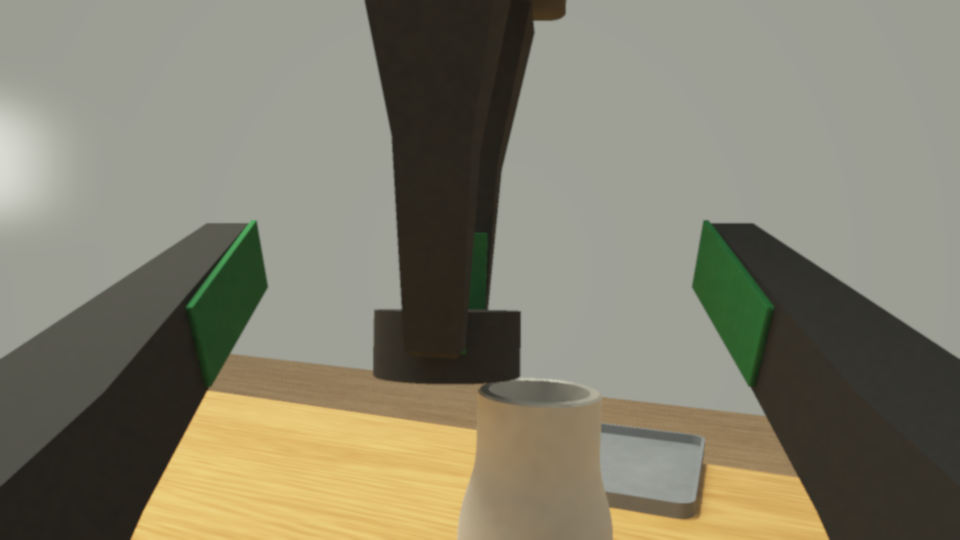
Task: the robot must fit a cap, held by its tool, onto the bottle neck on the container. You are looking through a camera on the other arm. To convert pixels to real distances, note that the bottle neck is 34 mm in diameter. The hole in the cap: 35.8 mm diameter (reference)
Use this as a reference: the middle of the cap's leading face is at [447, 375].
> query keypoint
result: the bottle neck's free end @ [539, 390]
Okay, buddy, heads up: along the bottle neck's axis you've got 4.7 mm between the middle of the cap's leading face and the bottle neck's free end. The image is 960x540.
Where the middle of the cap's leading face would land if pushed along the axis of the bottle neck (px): [446, 393]
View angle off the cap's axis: 83°
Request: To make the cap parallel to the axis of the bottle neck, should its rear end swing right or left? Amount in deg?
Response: Right, 1°
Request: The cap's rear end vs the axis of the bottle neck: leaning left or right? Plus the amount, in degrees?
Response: Left, 1°
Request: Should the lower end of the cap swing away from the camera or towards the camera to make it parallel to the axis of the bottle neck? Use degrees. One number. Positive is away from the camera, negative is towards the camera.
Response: 4
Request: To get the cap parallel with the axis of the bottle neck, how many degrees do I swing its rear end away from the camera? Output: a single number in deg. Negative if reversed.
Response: -4
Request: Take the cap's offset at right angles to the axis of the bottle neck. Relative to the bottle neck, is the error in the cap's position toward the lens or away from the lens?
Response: Toward the lens
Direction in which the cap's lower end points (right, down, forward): [-0.01, 1.00, -0.04]
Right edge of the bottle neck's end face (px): [598, 392]
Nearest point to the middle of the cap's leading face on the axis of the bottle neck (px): [540, 373]
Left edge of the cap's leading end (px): [374, 374]
